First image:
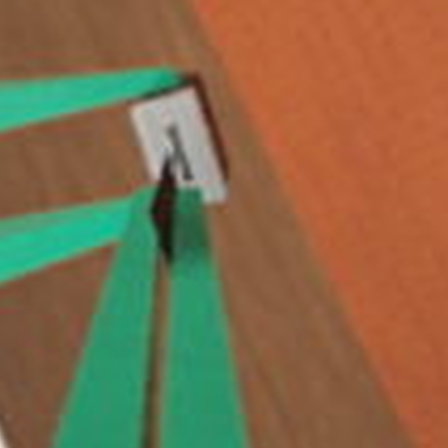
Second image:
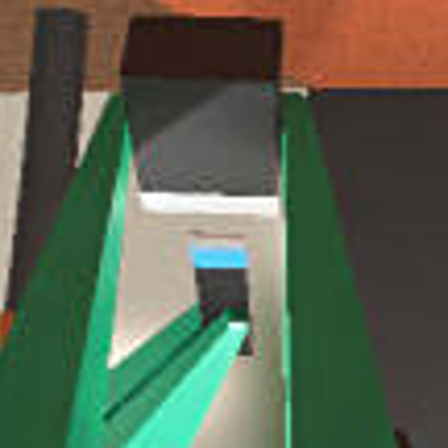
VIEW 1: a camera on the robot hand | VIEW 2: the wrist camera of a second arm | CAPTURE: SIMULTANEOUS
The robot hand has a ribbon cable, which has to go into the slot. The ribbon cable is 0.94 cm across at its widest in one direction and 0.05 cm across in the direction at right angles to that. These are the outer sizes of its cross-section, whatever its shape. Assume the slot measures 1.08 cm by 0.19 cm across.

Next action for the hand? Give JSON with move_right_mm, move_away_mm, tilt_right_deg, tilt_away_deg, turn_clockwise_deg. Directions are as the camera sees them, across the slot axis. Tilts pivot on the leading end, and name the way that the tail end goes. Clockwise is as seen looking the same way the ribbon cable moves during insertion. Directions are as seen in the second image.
{"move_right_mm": 0.1, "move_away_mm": 0.0, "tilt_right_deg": -1, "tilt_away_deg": 0, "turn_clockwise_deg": 0}
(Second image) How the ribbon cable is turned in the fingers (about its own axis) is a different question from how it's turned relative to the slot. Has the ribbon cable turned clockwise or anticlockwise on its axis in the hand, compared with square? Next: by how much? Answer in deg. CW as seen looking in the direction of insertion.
Anticlockwise, 16.5°
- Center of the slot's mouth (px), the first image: (180, 154)
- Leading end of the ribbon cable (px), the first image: (177, 173)
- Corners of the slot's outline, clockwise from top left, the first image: (166, 128), (176, 125), (194, 180), (184, 183)
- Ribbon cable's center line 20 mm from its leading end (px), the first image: (170, 201)
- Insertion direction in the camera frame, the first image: [-0.01, -0.23, 0.97]
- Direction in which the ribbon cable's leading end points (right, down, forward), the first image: [-0.01, -0.22, 0.97]
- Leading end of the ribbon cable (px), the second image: (216, 235)
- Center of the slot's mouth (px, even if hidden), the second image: (213, 181)
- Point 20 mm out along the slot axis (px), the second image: (219, 250)
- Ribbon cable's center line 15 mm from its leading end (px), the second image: (221, 281)
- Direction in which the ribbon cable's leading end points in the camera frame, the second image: [-0.02, -0.64, -0.77]
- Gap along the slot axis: 15.2 mm
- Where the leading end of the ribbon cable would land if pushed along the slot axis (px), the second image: (212, 181)
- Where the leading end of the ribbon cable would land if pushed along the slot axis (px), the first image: (180, 155)
